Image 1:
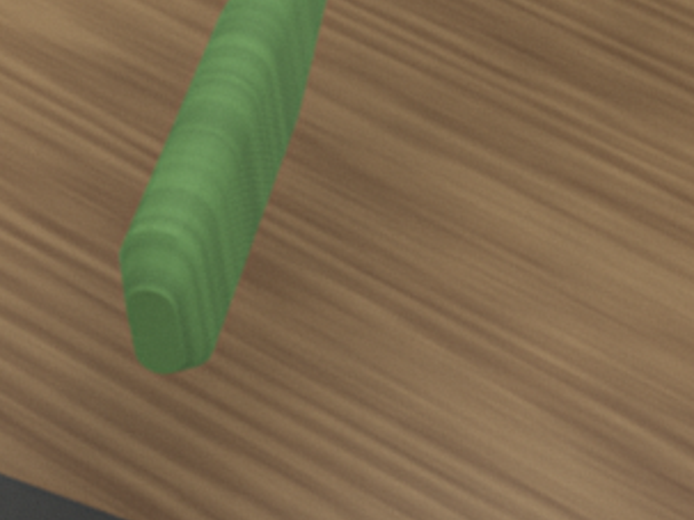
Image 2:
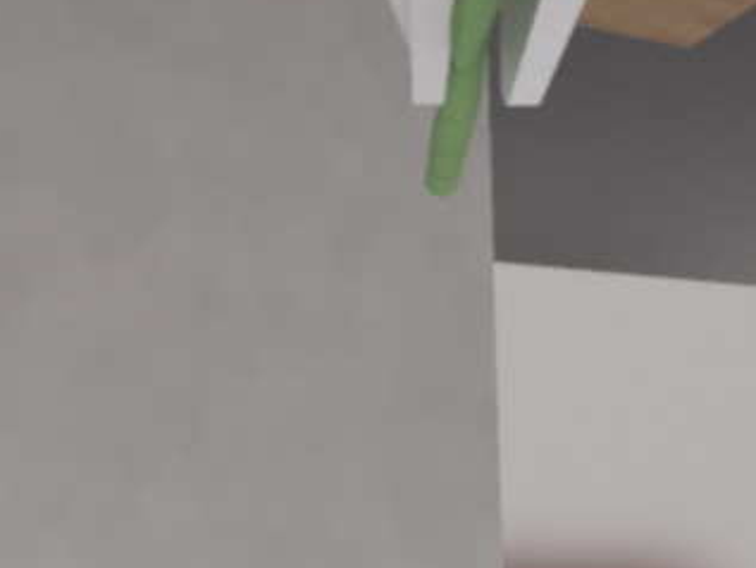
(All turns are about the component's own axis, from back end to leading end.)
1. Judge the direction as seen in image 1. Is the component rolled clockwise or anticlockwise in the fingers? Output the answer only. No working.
Anticlockwise
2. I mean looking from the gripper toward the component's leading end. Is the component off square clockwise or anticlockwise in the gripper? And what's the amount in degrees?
Clockwise, 16 deg
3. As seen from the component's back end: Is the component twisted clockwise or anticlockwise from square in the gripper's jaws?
Clockwise
